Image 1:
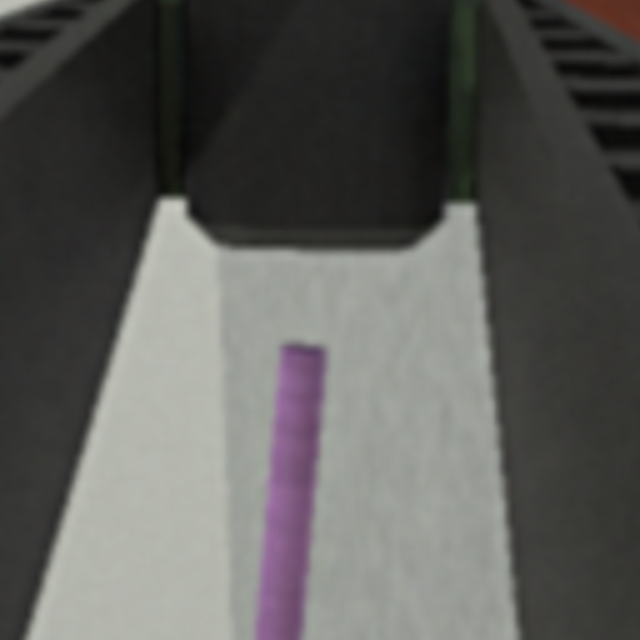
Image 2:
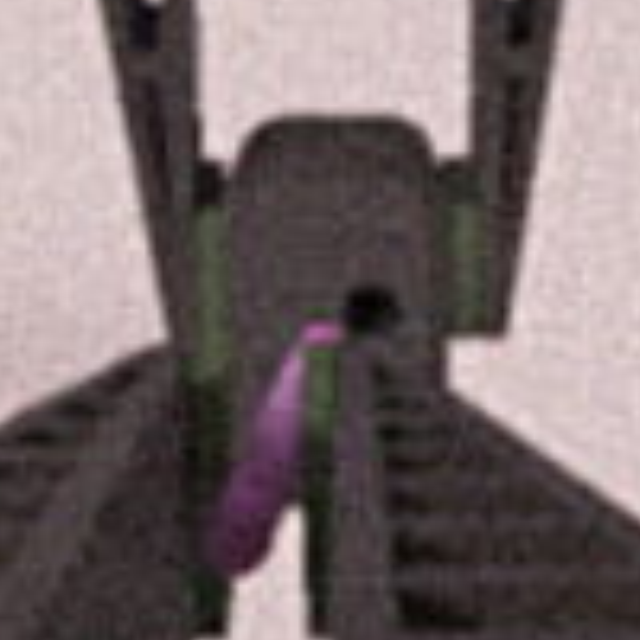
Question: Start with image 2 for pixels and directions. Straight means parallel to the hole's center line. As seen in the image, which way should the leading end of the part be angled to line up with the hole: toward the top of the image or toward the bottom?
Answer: top

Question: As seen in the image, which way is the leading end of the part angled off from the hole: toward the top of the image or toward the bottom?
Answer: bottom

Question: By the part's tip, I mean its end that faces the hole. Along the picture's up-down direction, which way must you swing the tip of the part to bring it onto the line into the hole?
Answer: Upward

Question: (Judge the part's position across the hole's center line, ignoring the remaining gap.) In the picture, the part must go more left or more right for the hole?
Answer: More right

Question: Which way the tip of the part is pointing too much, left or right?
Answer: It points too much to the right.
